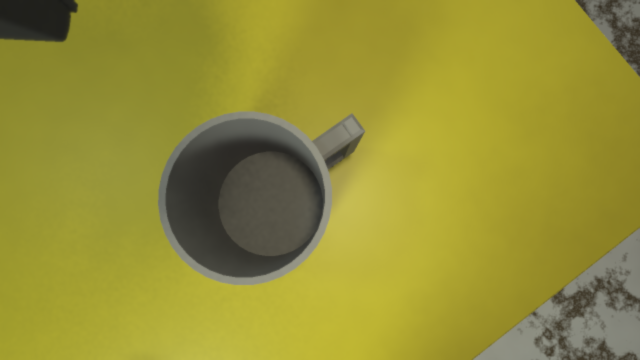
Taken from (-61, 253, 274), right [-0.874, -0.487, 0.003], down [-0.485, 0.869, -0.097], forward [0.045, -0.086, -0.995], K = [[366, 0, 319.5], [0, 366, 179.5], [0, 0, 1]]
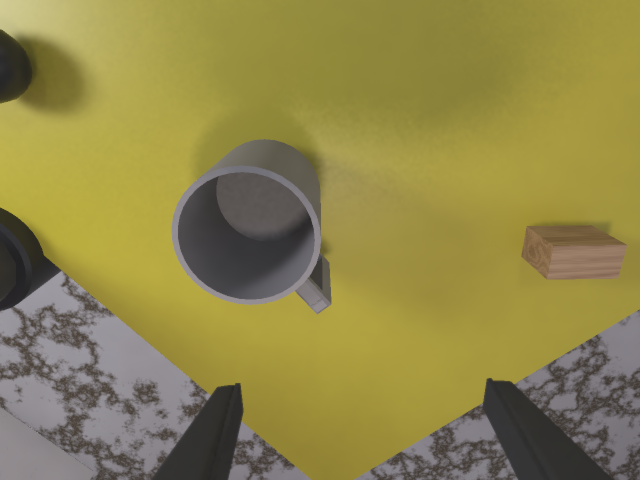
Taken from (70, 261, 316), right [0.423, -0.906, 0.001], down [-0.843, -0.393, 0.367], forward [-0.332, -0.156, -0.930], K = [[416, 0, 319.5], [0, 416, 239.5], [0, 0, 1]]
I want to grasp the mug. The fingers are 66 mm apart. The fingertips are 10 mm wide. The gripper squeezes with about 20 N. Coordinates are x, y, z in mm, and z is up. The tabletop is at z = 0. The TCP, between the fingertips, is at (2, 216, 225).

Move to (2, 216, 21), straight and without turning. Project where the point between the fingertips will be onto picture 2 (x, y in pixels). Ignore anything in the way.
(335, 195)

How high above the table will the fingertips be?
21 mm

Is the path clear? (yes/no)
yes

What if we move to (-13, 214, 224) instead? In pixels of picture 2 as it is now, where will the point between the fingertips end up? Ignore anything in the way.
(344, 427)

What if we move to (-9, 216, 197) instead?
(340, 358)

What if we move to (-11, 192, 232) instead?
(422, 474)

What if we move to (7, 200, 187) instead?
(399, 322)

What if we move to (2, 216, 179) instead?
(351, 306)

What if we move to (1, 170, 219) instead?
(496, 431)

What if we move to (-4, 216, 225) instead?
(354, 408)
